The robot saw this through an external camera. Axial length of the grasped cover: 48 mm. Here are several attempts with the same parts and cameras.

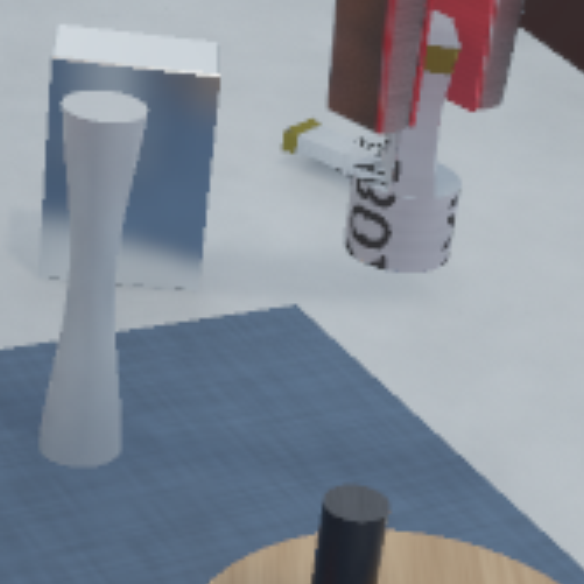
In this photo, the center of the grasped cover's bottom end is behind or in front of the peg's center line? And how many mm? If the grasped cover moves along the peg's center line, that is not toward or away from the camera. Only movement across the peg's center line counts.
0.0 mm

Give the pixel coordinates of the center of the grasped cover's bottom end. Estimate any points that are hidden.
(396, 249)

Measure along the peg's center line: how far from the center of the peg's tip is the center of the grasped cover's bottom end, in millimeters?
62.3 mm

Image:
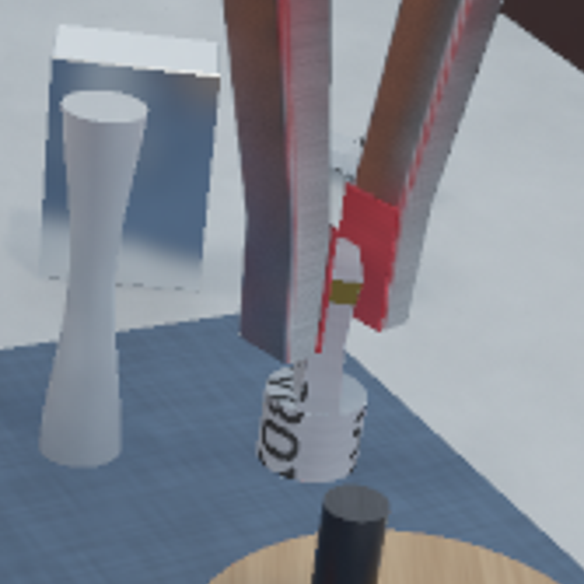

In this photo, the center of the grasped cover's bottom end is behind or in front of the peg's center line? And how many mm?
Behind, 0.9 mm

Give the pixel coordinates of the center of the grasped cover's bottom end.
(306, 456)

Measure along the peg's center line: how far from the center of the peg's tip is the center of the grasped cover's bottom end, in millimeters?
9.5 mm

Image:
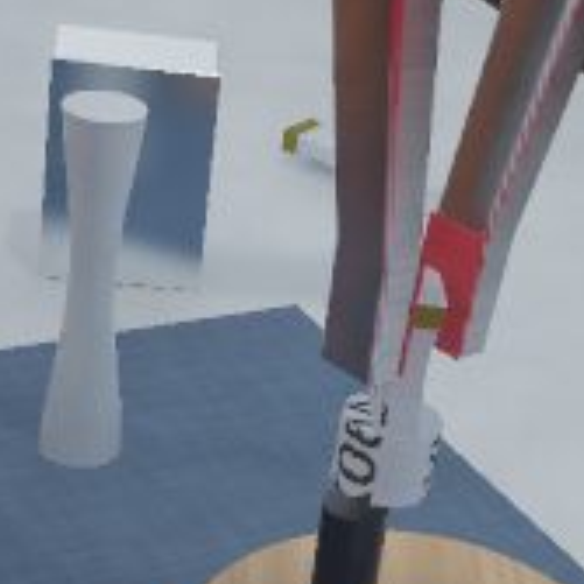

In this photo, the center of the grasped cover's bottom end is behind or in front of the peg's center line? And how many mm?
In front, 0.2 mm

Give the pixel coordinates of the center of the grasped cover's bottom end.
(379, 481)

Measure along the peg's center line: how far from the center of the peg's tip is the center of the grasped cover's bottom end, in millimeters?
6.5 mm

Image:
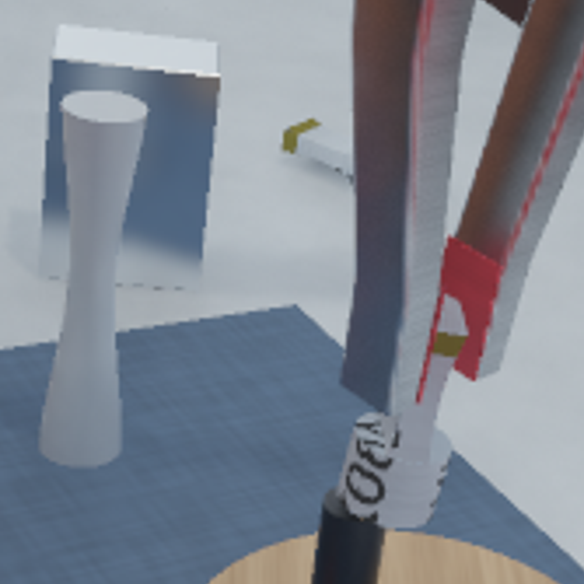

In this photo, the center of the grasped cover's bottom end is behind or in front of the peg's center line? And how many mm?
Behind, 0.2 mm

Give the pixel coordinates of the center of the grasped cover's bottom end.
(385, 501)

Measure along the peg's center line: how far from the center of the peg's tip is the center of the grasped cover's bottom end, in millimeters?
1.3 mm

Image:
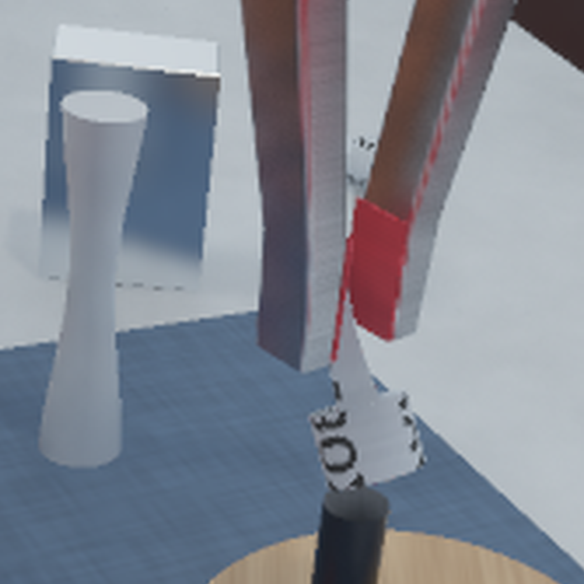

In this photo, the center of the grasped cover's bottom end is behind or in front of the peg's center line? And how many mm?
In front, 2.3 mm

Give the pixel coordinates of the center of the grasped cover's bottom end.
(377, 476)

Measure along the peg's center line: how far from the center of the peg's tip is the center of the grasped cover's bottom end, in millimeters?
8.9 mm

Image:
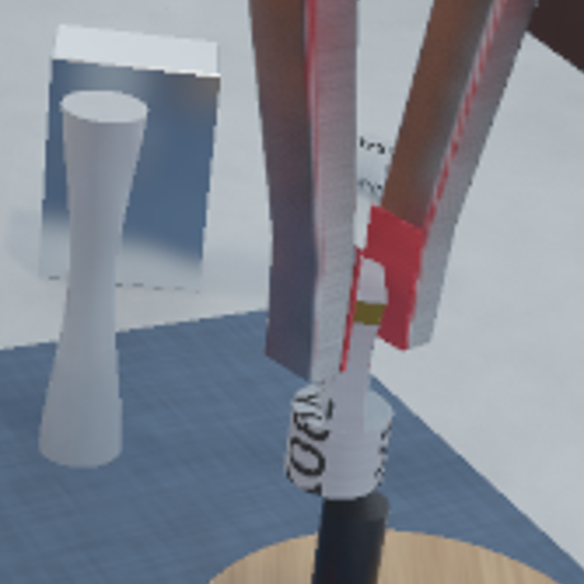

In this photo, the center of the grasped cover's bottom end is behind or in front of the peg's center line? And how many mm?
Behind, 4.5 mm

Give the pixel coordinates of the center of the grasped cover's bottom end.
(333, 472)

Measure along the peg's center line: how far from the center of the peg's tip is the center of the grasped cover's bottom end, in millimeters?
4.2 mm
